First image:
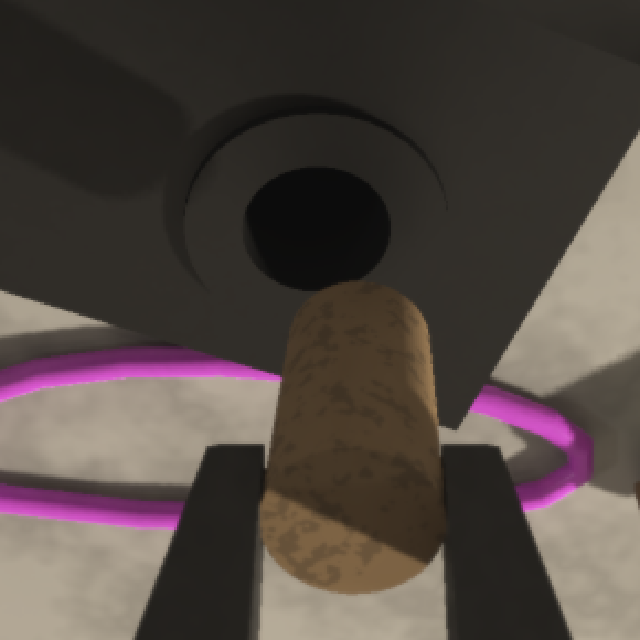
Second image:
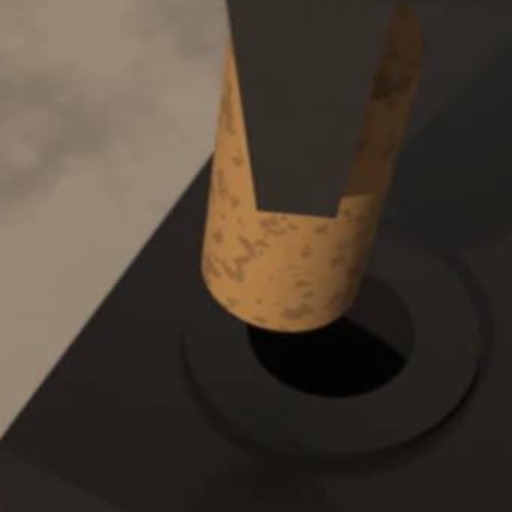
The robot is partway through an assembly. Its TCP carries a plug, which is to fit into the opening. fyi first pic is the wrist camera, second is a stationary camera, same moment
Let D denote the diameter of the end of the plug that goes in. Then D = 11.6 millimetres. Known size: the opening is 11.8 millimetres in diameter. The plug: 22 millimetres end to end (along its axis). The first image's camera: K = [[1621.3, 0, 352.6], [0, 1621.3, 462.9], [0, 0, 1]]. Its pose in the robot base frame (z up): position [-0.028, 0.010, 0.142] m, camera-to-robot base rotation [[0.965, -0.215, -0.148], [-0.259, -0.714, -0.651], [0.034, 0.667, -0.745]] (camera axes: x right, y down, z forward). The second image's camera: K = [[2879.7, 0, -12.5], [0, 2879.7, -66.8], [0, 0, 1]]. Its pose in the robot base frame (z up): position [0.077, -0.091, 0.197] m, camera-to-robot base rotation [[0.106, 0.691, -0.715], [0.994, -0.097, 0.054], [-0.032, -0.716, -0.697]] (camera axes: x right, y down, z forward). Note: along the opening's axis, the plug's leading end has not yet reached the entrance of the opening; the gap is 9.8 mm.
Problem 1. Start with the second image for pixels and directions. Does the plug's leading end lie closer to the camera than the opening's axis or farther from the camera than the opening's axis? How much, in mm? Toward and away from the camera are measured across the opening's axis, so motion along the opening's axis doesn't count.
Closer, 3 mm

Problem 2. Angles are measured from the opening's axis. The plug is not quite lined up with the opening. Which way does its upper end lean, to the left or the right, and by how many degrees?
To the right, 5°

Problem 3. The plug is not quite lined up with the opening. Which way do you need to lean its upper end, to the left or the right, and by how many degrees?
To the left, 5°

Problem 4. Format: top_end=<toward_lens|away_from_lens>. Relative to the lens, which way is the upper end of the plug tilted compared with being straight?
top_end=away_from_lens

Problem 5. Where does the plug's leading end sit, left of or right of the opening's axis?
Left

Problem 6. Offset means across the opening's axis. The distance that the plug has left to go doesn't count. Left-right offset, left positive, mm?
4 mm

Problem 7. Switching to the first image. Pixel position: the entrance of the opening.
[316, 230]

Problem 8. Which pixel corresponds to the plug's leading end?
[359, 342]

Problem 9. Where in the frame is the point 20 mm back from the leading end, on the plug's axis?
[353, 504]

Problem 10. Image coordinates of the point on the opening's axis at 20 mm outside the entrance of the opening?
[321, 391]

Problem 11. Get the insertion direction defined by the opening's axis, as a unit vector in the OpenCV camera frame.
[-0.03, -0.67, 0.74]

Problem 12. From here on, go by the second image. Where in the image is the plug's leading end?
[280, 270]

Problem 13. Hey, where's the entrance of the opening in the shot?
[330, 330]

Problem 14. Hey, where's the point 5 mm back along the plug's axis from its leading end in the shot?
[290, 220]

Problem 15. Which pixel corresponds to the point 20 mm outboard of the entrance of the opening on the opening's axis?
[346, 141]

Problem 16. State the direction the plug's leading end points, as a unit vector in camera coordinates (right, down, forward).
[-0.07, 0.74, 0.67]

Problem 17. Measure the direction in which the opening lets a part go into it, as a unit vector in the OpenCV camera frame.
[0.03, 0.72, 0.70]

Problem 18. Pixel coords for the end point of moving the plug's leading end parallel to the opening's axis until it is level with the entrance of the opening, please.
[275, 358]

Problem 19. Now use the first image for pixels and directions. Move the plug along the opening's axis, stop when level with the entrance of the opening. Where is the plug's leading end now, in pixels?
[354, 268]
